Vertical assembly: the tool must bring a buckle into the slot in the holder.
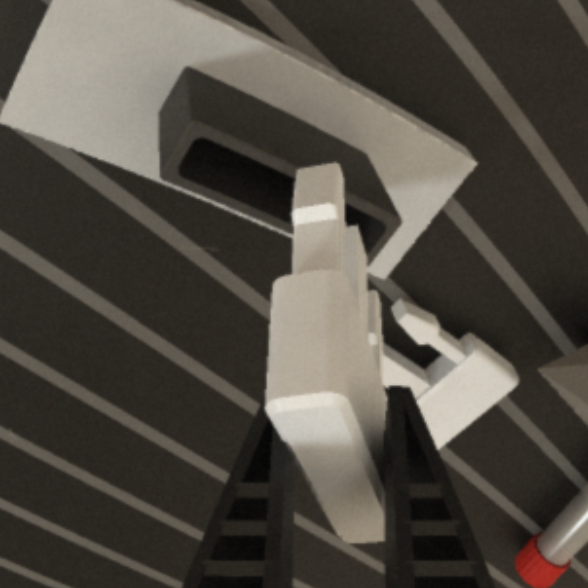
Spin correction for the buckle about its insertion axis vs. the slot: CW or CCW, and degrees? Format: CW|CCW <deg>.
CCW 42.0

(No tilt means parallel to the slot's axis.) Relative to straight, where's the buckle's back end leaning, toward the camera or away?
It's leaning away from the camera.

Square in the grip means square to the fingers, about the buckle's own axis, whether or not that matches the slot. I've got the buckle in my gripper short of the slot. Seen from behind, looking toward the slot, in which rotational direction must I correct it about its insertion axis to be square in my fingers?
Clockwise

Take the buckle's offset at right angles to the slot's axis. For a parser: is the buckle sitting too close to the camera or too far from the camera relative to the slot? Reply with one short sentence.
It is too far from the camera.

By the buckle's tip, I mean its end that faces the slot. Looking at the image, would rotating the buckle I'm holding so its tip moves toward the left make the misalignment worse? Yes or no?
No

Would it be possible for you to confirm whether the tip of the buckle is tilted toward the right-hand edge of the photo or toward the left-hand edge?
It is tilted toward the right-hand edge.

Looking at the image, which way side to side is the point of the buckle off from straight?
Right

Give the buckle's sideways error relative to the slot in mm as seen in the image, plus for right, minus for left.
+5.9 mm

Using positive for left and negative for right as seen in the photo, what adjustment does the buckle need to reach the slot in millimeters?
+5.9 mm
